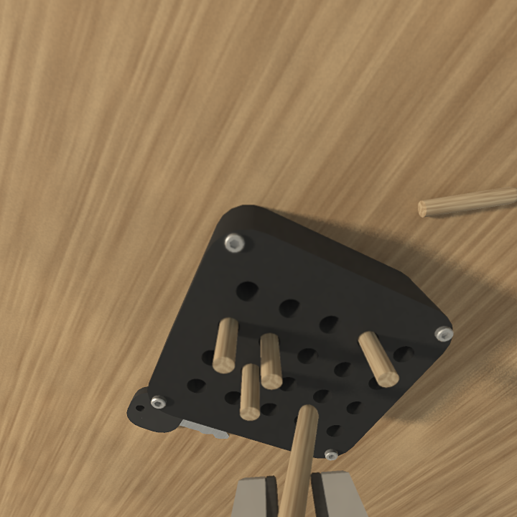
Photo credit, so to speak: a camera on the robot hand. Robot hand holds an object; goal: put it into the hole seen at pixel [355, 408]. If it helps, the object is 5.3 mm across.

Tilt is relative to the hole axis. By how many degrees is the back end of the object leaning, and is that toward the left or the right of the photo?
17°, toward the left.

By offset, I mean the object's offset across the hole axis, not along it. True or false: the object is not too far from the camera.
True

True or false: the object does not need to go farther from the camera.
False

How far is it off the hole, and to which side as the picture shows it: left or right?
14 mm to the left
